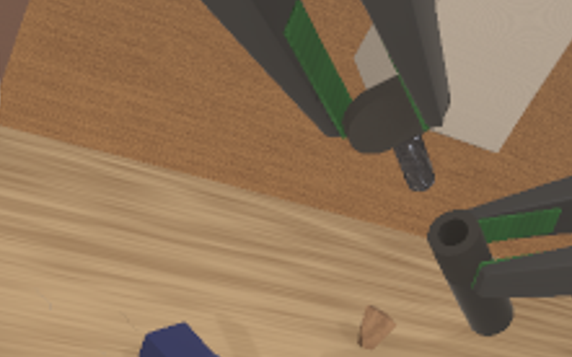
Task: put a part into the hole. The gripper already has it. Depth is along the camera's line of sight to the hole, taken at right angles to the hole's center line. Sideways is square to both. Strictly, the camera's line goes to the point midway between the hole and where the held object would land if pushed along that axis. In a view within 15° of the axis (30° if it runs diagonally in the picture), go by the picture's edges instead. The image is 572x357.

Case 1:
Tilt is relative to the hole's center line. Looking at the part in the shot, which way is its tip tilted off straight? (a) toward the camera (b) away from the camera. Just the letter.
b
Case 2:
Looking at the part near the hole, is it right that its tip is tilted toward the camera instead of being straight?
No
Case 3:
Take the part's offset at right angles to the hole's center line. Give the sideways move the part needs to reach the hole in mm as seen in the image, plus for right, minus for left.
+2 mm
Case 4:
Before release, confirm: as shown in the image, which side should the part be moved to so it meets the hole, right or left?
Right
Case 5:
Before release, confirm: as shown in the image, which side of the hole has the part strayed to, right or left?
Left
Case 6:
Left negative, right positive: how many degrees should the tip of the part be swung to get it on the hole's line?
2°
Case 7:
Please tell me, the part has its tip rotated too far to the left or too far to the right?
Too far to the left.
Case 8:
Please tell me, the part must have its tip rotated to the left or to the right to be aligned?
To the right.
